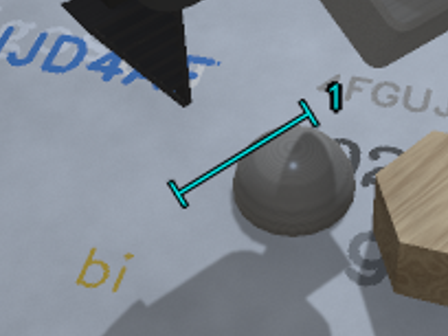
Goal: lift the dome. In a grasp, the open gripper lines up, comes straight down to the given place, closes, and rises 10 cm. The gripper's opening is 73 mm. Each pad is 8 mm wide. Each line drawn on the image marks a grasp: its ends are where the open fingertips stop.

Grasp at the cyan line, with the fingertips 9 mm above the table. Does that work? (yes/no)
no
